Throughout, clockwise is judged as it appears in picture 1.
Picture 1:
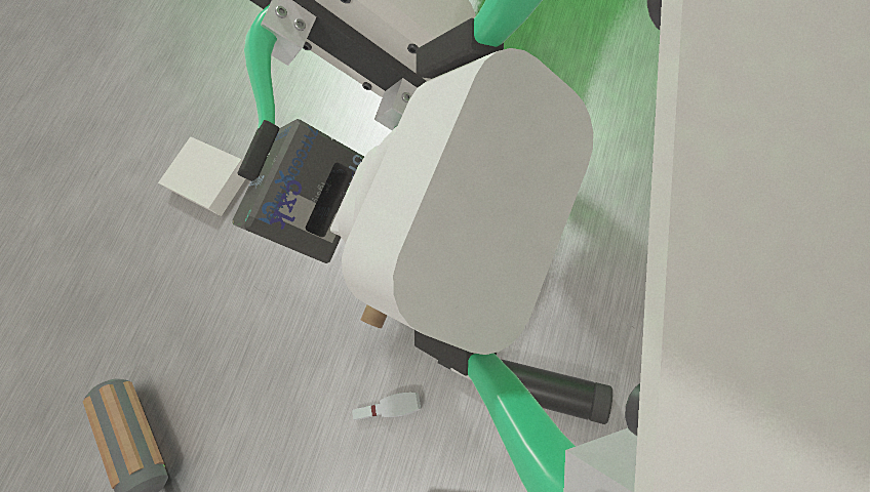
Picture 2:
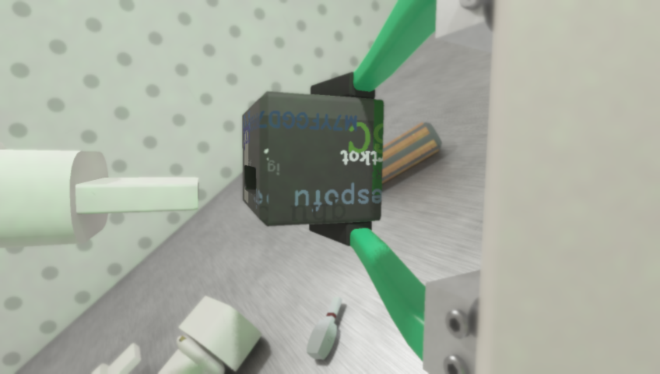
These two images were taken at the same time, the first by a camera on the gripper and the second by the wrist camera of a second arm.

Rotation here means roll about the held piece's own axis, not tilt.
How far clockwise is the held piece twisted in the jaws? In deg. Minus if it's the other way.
26

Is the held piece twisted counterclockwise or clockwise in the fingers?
Clockwise
